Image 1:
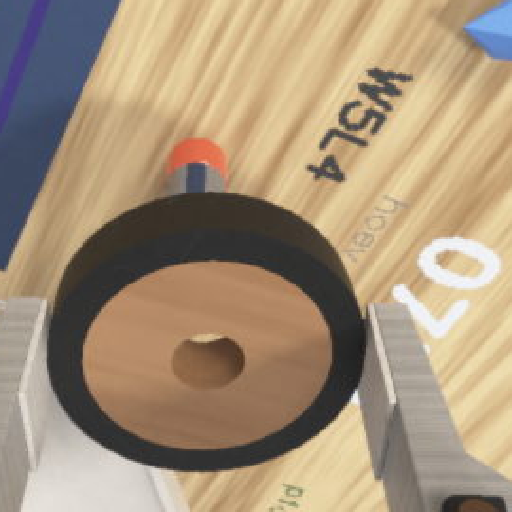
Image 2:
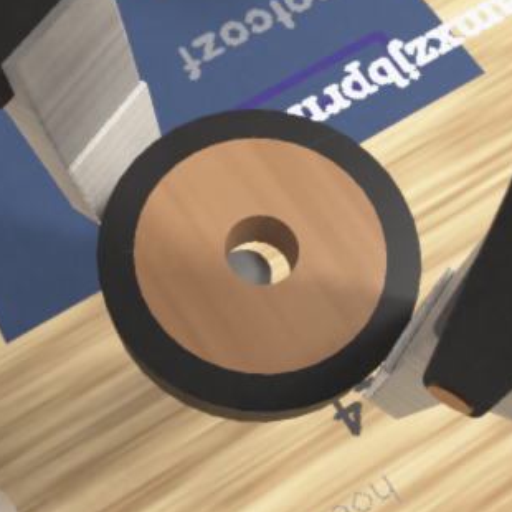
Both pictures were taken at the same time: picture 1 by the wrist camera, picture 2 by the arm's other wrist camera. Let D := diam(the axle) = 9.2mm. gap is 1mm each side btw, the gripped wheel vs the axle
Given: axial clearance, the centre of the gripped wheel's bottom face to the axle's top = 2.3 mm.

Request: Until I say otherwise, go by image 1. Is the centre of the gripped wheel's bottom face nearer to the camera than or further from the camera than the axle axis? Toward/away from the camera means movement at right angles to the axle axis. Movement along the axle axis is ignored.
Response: nearer
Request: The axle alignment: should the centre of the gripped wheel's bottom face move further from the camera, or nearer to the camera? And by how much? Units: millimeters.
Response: 1 mm further
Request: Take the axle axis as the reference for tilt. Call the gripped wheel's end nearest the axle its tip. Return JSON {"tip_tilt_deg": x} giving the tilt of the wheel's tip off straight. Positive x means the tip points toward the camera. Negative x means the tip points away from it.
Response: {"tip_tilt_deg": -4}
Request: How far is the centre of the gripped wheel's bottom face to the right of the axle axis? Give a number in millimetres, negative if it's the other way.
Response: 2
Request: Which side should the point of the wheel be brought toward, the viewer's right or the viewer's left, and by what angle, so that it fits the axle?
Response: The viewer's right, 4°
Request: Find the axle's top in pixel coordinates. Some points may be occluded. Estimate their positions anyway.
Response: (192, 308)
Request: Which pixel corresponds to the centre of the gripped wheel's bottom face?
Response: (204, 315)
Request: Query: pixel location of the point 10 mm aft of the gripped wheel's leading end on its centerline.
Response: (207, 359)
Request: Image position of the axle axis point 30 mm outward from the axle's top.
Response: (186, 467)
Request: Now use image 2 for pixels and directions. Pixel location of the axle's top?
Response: (244, 275)
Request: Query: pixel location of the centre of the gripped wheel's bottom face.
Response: (256, 273)
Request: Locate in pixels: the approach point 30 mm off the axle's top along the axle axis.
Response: (237, 196)
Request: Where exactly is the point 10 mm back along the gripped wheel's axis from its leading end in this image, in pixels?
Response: (261, 250)
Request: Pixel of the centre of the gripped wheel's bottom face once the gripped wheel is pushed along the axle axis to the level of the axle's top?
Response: (256, 278)
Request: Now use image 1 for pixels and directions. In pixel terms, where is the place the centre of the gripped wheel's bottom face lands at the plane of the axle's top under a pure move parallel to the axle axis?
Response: (204, 305)
